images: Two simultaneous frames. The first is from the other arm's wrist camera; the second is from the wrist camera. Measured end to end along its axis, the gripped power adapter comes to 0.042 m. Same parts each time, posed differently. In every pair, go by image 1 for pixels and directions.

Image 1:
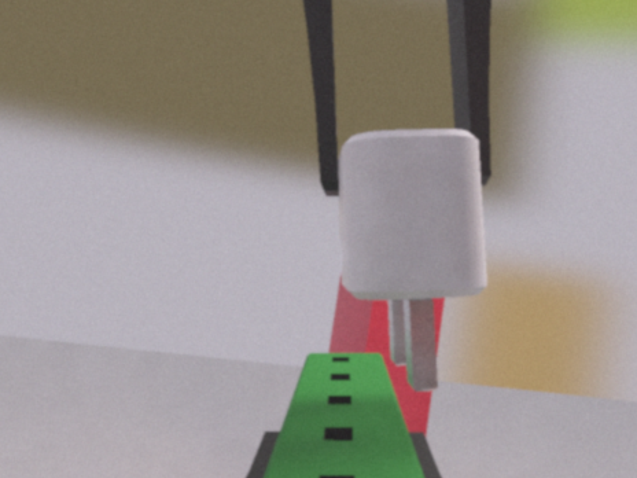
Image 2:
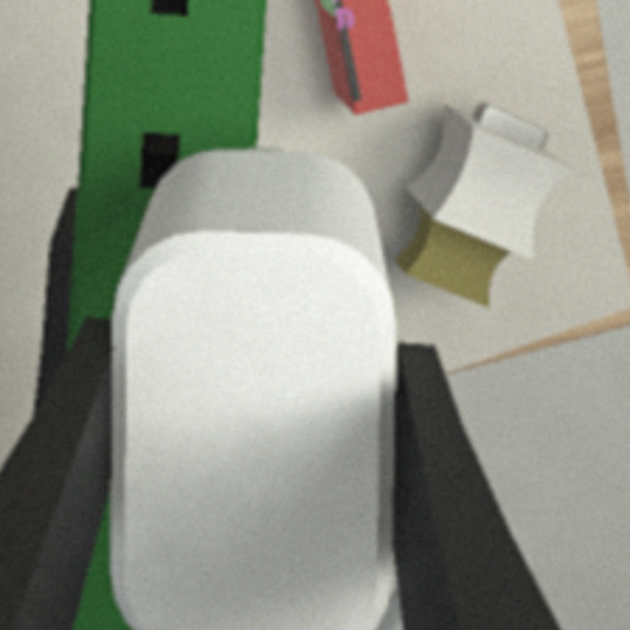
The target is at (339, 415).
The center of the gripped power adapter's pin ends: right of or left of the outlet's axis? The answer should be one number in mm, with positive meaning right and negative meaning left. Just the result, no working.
+13.2
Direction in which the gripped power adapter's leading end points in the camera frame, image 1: [0.04, 0.99, -0.10]

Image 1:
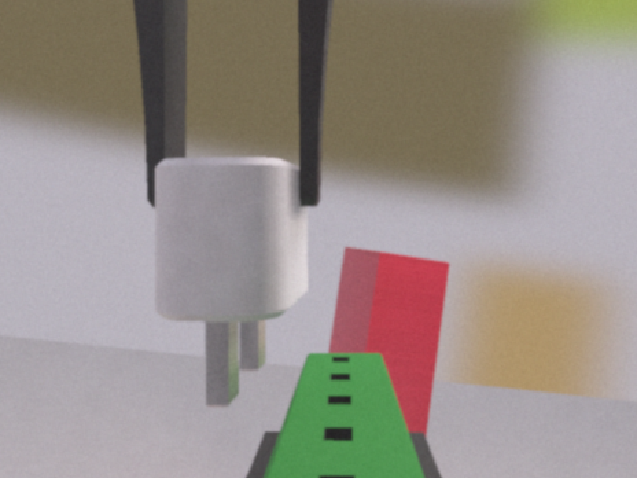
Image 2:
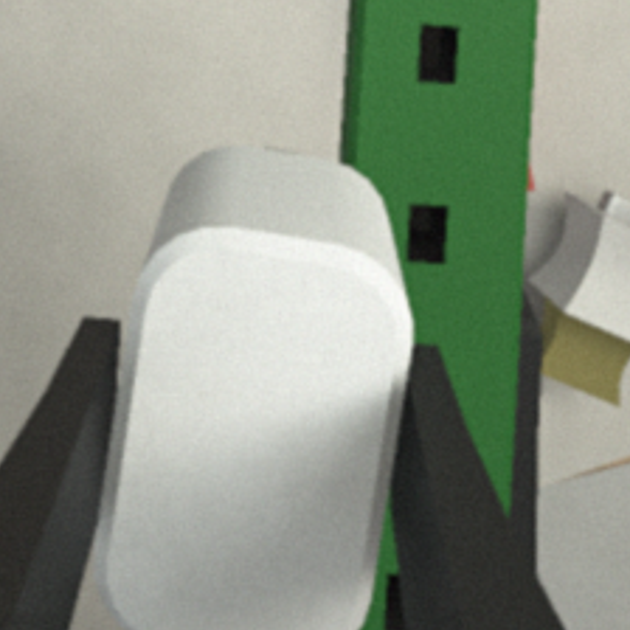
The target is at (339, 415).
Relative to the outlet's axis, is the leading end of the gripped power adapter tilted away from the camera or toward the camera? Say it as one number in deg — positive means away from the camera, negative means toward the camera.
+4
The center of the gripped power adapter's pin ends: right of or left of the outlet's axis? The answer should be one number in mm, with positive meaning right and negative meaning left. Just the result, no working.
-18.6
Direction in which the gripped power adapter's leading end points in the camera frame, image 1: [0.01, 1.00, -0.03]
